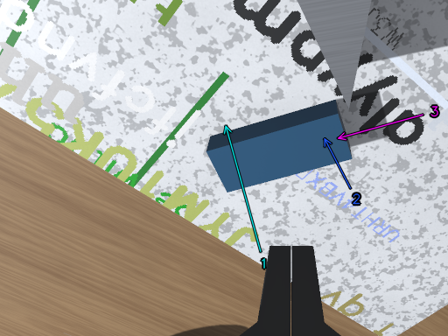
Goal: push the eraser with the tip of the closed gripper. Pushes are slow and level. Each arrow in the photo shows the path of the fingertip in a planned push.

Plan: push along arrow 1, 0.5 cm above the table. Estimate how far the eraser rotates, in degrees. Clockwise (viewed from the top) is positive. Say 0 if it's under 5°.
55
